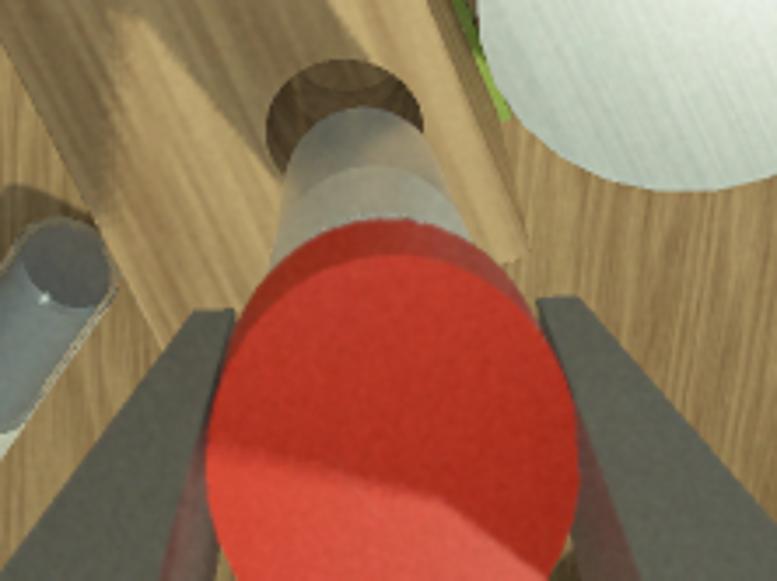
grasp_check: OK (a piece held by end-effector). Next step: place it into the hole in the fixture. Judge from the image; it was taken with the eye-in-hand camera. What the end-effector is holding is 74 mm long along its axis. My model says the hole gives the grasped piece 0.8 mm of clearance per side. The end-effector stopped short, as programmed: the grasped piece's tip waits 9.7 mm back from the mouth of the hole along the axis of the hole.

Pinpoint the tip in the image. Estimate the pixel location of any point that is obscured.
(363, 188)
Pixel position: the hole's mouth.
(344, 131)
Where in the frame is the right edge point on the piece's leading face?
(433, 188)
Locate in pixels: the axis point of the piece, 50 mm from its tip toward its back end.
(379, 327)
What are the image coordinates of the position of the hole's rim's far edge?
(344, 202)
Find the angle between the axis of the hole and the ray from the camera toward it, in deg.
32.9°
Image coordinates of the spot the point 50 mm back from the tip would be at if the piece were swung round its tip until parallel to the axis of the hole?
(366, 513)
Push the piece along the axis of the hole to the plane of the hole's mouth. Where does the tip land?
(362, 149)
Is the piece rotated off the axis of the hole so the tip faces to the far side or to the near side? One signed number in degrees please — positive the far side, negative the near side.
21.4
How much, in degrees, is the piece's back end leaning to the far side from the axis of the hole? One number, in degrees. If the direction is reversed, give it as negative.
-21.4
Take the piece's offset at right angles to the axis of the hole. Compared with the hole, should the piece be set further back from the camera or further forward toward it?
Further forward
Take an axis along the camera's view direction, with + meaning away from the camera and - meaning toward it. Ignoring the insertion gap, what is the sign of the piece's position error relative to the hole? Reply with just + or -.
+
